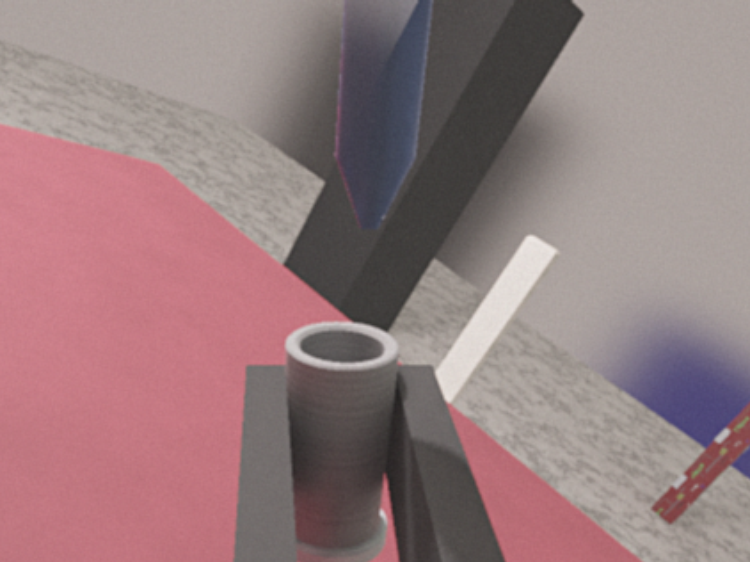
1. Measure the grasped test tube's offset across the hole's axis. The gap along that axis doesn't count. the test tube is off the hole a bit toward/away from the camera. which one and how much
toward, 1.3 mm
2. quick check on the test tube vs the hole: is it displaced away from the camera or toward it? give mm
toward the camera, 1.3 mm
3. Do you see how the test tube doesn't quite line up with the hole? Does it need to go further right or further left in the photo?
It needs to go further left.
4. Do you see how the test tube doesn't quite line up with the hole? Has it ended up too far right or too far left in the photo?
It's ended up too far right.
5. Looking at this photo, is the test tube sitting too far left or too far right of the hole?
It's sitting too far right.
